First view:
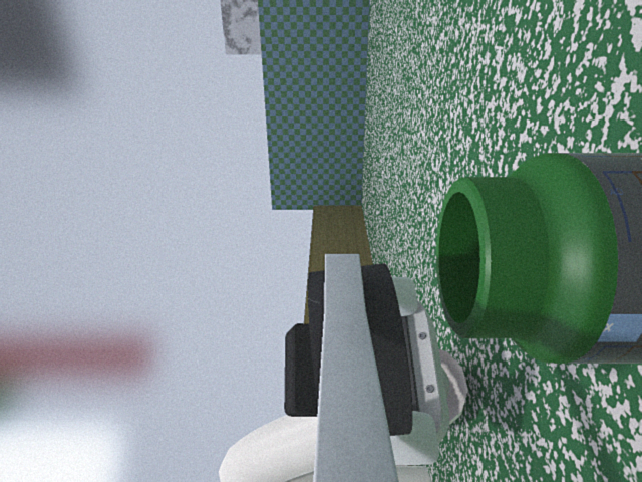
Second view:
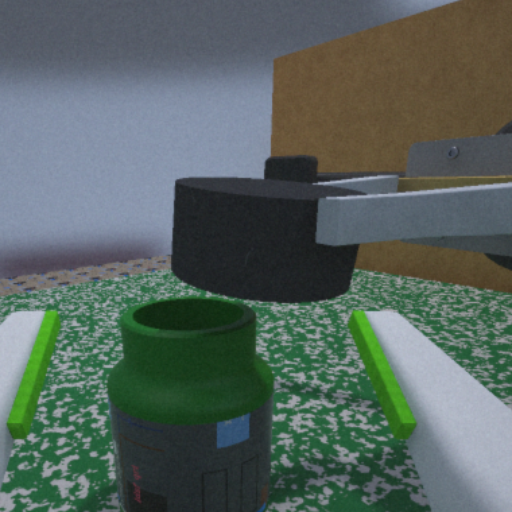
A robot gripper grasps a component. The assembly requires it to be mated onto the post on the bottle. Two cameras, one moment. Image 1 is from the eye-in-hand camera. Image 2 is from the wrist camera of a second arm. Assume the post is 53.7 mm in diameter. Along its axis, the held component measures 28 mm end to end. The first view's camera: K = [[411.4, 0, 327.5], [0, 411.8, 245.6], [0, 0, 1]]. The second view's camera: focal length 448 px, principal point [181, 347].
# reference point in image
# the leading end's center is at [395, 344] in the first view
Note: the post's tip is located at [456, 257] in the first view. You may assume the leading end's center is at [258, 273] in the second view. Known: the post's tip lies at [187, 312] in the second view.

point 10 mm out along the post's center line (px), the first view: [426, 257]
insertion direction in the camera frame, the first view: [1.00, 0.00, 0.00]
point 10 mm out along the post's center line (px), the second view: [187, 288]
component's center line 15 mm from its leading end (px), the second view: [264, 227]
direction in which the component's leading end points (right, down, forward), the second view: [-0.06, 0.90, 0.43]
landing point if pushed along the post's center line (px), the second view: [256, 328]
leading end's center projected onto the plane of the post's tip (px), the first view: [449, 344]

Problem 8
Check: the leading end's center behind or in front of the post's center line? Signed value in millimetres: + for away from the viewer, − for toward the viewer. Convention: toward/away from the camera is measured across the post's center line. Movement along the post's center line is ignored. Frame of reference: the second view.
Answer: -19.9

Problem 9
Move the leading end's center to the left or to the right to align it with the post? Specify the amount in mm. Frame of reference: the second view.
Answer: left, 25.5 mm

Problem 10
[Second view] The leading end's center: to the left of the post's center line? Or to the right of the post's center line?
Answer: right

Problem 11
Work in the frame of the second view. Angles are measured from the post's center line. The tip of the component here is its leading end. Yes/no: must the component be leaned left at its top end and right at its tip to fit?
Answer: yes

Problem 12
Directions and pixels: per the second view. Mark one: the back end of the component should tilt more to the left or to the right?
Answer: left

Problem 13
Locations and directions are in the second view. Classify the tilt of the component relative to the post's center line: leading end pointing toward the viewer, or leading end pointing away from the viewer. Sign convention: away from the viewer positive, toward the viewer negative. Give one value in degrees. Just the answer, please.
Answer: 4.1

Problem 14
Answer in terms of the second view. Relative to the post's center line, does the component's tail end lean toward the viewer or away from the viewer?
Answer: toward
